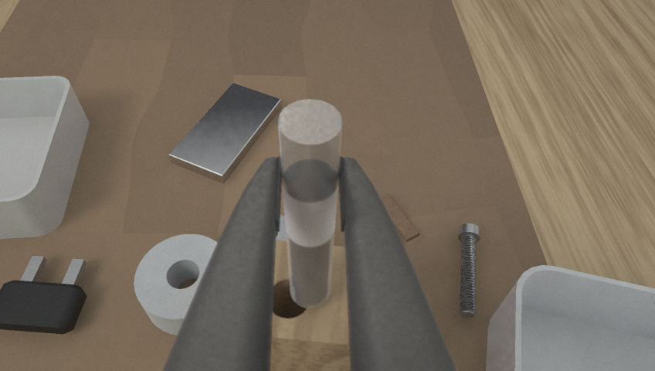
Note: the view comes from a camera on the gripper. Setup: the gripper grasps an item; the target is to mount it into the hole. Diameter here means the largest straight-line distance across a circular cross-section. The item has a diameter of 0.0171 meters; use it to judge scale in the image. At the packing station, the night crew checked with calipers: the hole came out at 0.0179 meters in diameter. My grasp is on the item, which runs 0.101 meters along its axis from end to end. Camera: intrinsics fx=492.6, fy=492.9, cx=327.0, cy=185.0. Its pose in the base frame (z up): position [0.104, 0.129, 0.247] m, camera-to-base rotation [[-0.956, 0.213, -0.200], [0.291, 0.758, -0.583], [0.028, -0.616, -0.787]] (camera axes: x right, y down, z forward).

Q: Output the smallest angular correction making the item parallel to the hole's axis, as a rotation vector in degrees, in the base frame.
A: [0, 0, 0]
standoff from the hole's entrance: 2.0 mm
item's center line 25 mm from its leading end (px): (310, 261)
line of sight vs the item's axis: 26°
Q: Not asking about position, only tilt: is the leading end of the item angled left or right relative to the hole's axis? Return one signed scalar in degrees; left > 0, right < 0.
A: 0
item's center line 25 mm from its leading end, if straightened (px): (310, 261)
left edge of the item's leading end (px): (292, 291)
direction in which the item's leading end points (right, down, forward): [-0.03, 0.62, 0.79]
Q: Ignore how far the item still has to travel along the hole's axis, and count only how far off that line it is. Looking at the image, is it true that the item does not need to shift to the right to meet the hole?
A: Yes
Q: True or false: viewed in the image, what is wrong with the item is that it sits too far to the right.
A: True
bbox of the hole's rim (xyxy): [267, 278, 309, 317]
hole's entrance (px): (288, 297)
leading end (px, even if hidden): (310, 290)
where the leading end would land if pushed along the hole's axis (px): (310, 292)
